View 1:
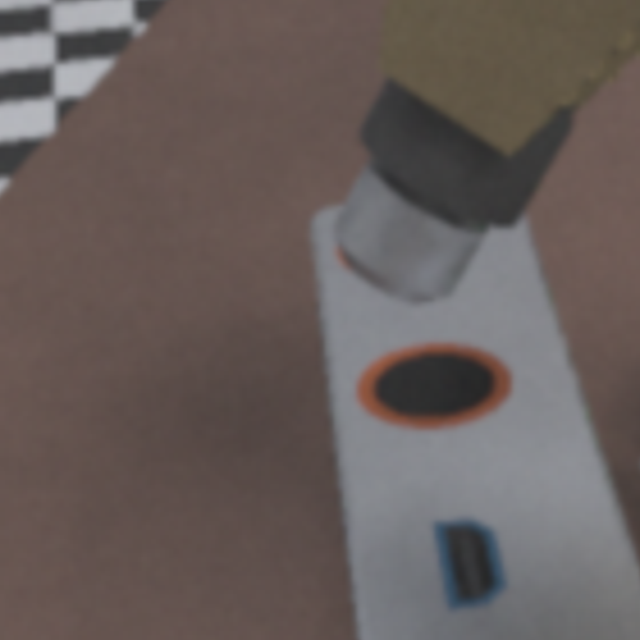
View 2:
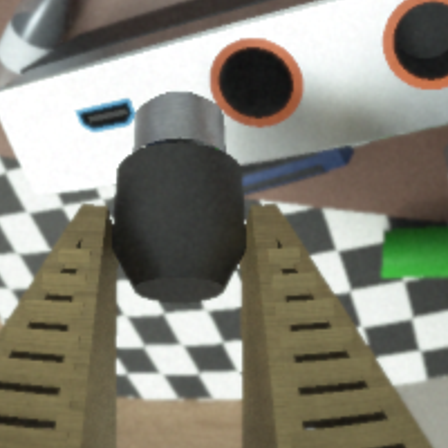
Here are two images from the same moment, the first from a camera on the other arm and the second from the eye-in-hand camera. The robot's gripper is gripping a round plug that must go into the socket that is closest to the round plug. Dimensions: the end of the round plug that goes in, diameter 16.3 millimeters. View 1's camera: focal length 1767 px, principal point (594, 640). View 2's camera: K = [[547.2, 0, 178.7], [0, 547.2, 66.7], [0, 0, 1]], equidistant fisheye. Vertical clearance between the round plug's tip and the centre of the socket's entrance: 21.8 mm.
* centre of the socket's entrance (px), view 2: (255, 83)
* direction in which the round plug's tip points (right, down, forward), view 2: [0.00, -0.76, 0.65]
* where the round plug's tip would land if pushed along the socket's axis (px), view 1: (399, 425)
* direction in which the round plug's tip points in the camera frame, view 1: [-0.51, 0.75, 0.41]
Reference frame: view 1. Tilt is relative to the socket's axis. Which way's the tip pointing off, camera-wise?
Toward the camera.
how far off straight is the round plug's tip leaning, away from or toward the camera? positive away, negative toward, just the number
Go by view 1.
-8°
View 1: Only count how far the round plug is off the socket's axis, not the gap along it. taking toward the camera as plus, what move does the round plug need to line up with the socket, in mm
-9 mm
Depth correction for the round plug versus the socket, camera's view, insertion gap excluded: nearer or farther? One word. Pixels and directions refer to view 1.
farther
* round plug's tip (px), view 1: (384, 276)
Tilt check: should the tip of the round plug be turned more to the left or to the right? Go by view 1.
right
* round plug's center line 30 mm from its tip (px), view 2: (179, 265)
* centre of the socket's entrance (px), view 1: (434, 384)
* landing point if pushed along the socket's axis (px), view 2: (210, 69)
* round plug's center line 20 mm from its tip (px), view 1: (463, 132)
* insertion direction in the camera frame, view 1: [0.02, 0.76, 0.66]
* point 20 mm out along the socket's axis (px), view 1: (422, 250)
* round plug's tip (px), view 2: (179, 109)
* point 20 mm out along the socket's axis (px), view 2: (234, 122)
